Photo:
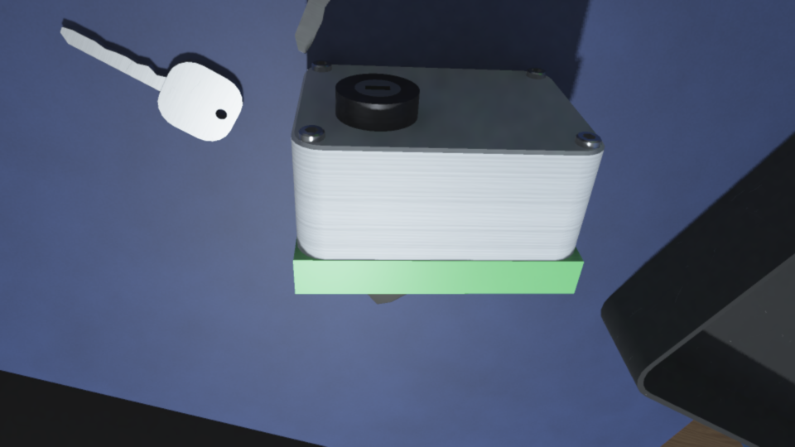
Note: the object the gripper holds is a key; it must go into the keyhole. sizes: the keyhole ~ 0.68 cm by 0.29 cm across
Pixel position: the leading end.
(301, 51)
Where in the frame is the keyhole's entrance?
(377, 88)
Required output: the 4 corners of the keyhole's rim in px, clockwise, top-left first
(364, 85), (390, 86), (390, 90), (365, 89)
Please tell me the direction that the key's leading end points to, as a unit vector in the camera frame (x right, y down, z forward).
[-0.41, 0.90, 0.15]
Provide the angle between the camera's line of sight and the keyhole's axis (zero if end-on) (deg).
69 degrees
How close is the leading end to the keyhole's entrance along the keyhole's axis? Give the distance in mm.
7 mm
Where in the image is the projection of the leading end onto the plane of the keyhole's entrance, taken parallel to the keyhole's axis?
(303, 79)
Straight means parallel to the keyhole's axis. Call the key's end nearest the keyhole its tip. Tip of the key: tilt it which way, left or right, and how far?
23° to the right
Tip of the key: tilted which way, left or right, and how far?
23° to the left
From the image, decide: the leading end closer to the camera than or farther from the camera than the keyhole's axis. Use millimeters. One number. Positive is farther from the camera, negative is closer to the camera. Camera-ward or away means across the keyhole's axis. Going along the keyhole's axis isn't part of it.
5
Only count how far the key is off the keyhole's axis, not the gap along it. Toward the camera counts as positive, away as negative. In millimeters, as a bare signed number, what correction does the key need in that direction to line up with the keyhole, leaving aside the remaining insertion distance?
5
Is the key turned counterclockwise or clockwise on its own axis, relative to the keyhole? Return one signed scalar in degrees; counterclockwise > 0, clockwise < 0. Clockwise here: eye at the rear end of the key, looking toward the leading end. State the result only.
-1
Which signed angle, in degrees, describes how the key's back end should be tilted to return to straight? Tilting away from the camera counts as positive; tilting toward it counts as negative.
-23°
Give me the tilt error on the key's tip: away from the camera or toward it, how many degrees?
Toward the camera, 23°
